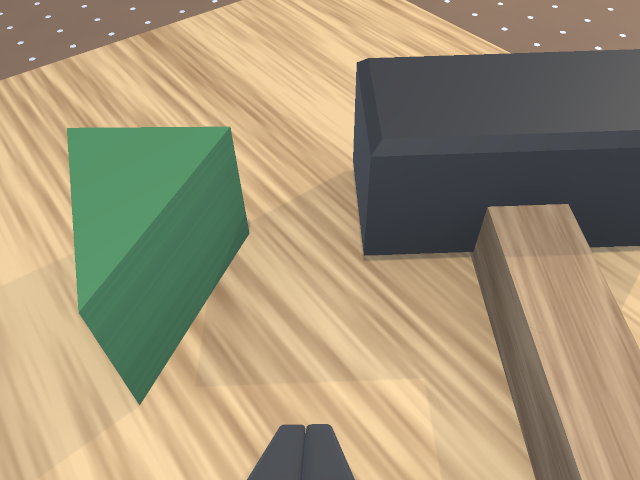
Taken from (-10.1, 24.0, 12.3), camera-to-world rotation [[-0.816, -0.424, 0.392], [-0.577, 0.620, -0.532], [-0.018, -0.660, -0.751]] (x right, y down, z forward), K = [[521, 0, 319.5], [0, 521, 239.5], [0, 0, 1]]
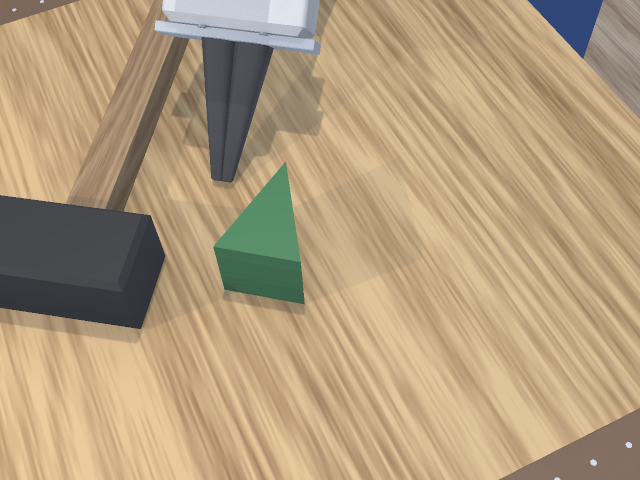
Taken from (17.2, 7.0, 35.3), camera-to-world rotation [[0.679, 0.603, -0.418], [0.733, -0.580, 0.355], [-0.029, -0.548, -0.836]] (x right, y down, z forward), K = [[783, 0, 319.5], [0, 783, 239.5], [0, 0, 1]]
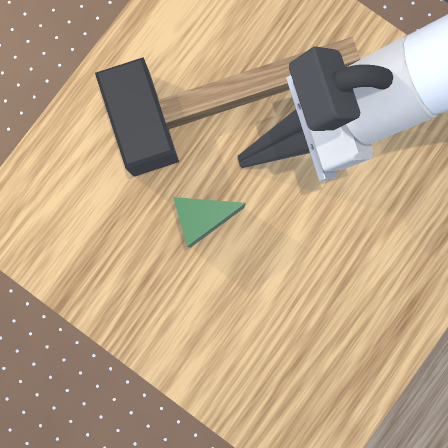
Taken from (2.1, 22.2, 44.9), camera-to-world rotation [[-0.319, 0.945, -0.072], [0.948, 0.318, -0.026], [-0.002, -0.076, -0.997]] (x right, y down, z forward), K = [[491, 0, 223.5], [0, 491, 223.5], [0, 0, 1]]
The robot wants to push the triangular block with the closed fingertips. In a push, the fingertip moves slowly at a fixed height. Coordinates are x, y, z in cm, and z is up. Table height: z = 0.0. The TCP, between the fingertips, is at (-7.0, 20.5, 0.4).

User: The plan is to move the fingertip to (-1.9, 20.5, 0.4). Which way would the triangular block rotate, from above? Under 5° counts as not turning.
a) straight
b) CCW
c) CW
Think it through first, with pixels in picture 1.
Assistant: The push goes from (305, 431) to (155, 321).
In picture 1, it goes mostly left.
The center of mass is at (152, 234). Projected to the push's height, it's at (167, 273).
The push's line passes below the center of mass.
Pushing left, below the center of mass, turns it clockwise.
Answer: c

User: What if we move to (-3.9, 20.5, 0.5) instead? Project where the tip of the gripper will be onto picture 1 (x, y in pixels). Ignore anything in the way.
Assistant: (206, 360)

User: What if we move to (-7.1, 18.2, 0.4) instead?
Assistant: (361, 358)

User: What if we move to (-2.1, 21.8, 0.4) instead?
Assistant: (122, 362)
